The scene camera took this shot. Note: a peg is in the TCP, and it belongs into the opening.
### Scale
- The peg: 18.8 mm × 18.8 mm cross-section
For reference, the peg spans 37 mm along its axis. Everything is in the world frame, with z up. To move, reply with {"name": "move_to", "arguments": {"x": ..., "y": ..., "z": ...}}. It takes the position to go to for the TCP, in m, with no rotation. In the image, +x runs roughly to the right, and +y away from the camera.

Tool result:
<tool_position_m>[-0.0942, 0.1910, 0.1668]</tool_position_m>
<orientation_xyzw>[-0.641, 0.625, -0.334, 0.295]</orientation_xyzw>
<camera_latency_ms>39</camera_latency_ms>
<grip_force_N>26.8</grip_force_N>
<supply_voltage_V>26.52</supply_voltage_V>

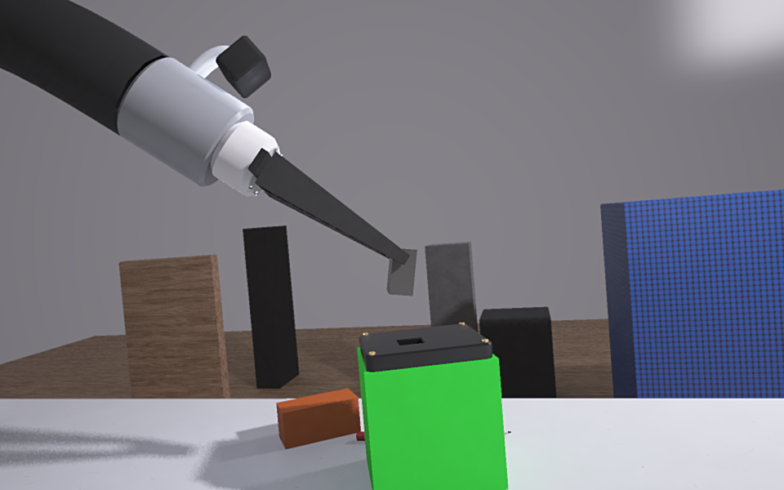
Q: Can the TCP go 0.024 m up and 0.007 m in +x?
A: {"name": "move_to", "arguments": {"x": -0.0872, "y": 0.1910, "z": 0.1908}}
